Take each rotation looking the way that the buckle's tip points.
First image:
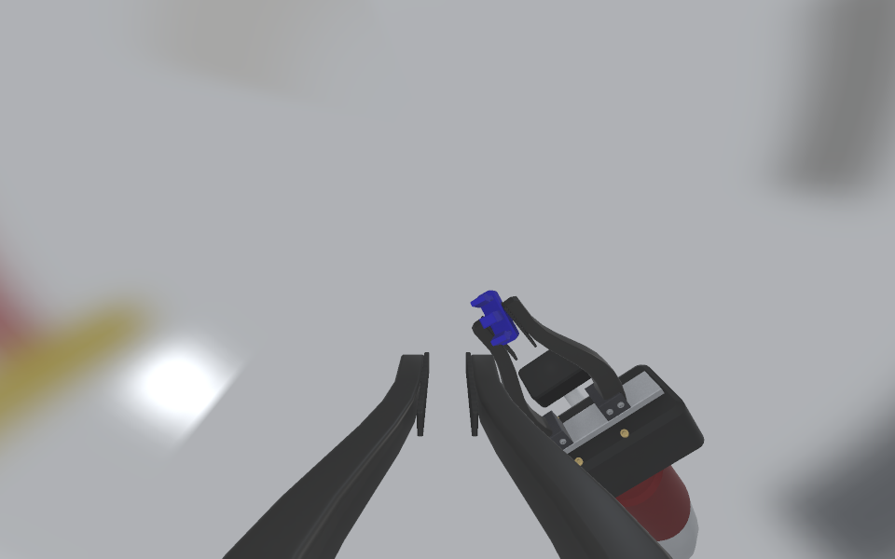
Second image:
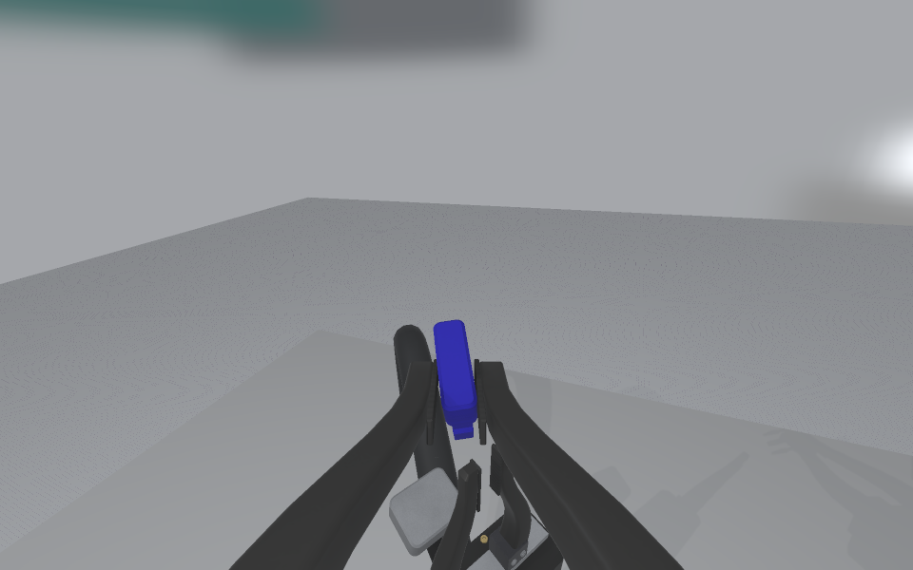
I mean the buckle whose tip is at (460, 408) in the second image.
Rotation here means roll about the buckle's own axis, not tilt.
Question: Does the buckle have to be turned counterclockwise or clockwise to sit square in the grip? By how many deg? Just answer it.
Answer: Clockwise, 8°
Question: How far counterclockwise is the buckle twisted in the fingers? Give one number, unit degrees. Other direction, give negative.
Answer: 8
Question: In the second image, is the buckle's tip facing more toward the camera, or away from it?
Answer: Away
